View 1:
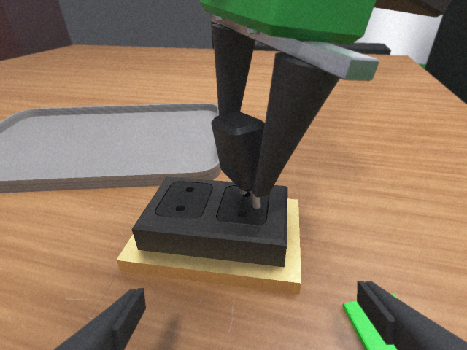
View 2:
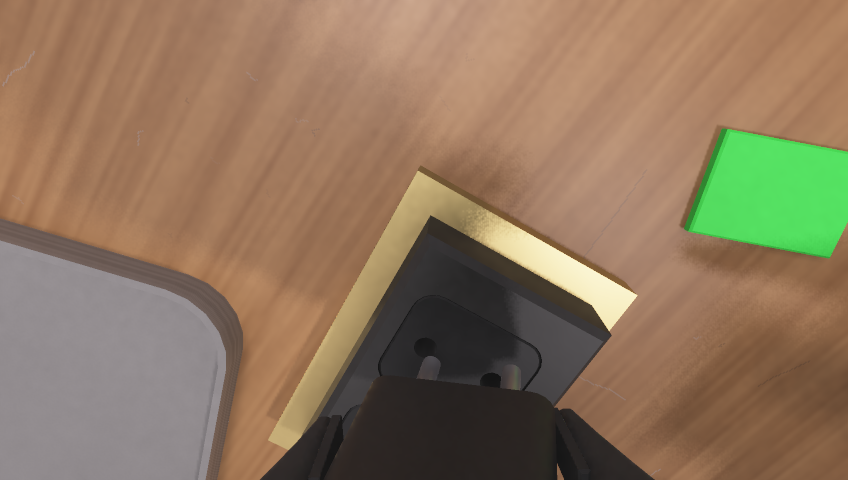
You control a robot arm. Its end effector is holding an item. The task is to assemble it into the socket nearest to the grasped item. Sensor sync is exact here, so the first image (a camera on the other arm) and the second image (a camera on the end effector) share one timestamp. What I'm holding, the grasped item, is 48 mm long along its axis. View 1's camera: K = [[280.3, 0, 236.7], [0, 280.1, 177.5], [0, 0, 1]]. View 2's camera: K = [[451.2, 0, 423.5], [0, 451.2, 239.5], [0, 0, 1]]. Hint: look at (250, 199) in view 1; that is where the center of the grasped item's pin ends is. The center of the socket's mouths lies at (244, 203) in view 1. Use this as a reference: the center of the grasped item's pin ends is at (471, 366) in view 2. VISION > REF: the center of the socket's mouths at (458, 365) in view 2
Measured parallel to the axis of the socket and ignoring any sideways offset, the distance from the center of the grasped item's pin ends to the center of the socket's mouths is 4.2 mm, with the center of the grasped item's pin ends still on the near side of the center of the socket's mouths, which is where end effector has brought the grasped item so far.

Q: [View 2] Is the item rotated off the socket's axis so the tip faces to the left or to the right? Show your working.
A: Tip at (471, 366)
30 mm back along its center line: (447, 473)
If it were straight, that would be at (477, 464)
The difference has a component of 30.9 px to the left
At about 5.66 px/mm, that's 30.9 / 5.66 = 5.5 mm
Its back end leans asin(5.5 / 30) = 11° that way, so its tip points to the right
Answer: right
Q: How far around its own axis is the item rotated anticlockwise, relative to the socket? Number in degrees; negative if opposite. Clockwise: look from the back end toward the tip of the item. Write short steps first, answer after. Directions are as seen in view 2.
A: Across its tip, its midline runs from (424, 361) to (520, 371)
Matched to the socket, that would run from (429, 341) to (512, 391)
So it's rolled about 32° anticlockwise
Answer: 32
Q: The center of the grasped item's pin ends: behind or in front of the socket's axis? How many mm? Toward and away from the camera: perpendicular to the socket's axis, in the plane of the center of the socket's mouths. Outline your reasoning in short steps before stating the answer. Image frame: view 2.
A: View 2: tip at (471, 366), socket at (458, 365)
View 1: tip at (250, 199), socket at (244, 203)
Let g be the gap along the axis, d the offset away from view 2's camera, and s the offset to the right in view 2
s ≈ 3.0 mm
In view 2 it looks 0.2 mm out along the axis: 0.55 g + 0.84 d - 0.02 s = 0.2
In view 1 it looks 2.2 mm out along the axis: 0.78 g - 0.27 d - 0.57 s = 2.2
Solving: g = 4.2 mm, d = -2.4 mm
Answer: in front, 2.4 mm
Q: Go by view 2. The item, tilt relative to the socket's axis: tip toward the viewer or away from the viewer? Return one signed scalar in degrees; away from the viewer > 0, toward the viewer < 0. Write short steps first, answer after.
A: If it were straight, the item would be seen about 33° from end-on
It's seen about 39° from end-on
Its back end leans 39 - 33 = 6° away from the viewer, so its tip points toward the viewer
Answer: -6
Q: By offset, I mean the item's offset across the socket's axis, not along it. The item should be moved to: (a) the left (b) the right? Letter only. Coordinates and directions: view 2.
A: a
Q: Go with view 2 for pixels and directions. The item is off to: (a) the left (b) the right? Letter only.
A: b
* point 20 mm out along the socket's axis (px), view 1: (244, 175)
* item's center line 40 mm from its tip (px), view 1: (238, 134)
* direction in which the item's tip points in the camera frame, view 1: [0.16, 0.89, 0.43]
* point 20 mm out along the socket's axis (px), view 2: (459, 420)
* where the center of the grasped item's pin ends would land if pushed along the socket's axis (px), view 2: (470, 356)
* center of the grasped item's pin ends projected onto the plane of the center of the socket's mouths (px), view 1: (250, 205)
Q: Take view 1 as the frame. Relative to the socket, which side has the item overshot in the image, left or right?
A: Right
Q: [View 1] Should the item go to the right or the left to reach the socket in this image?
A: The left
